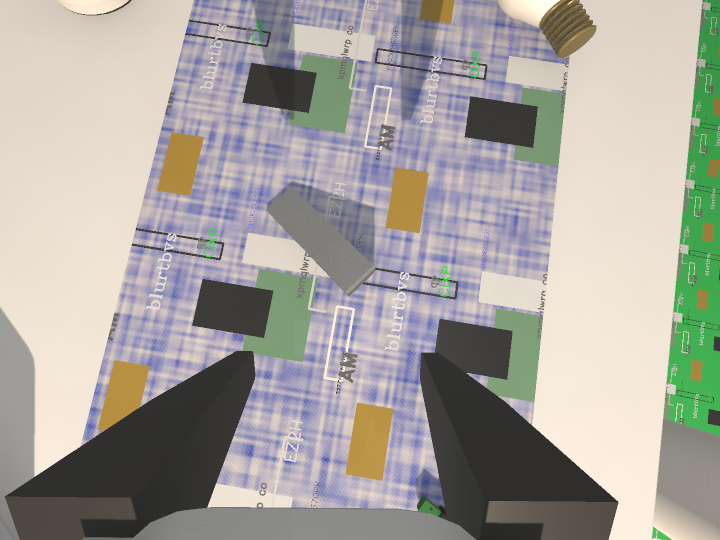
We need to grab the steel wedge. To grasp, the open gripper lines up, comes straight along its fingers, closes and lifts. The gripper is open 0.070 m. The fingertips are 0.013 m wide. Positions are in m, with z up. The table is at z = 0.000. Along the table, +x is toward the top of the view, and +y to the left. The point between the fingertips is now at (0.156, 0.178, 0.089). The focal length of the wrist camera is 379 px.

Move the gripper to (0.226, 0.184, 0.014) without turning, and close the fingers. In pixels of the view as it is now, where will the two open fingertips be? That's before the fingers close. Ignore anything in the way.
(282, 239) and (391, 239)

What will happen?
It slips out of the fingers as they lift.

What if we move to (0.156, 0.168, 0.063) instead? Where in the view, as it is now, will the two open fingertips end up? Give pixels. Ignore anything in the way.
(289, 358) and (431, 359)

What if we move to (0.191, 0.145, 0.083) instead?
(333, 283) and (489, 284)

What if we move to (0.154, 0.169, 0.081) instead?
(279, 366) and (437, 367)

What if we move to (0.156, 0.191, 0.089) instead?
(223, 363) and (389, 365)

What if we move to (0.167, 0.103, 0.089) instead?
(430, 336) and (595, 337)

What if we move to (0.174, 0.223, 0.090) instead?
(148, 320) and (313, 322)

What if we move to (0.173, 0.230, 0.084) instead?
(142, 322) and (300, 323)
